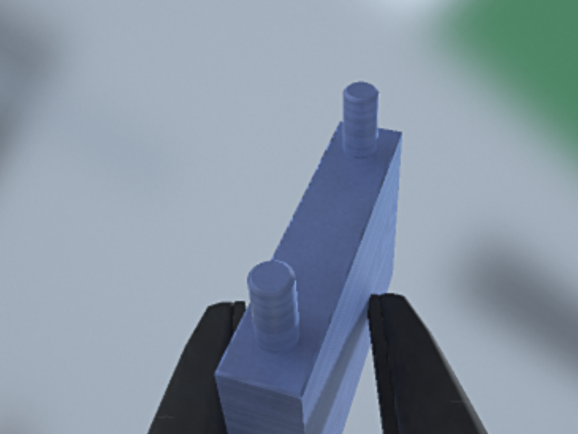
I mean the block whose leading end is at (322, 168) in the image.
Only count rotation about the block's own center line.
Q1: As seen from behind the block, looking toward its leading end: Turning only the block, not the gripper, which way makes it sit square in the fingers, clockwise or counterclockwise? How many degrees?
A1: 21° clockwise
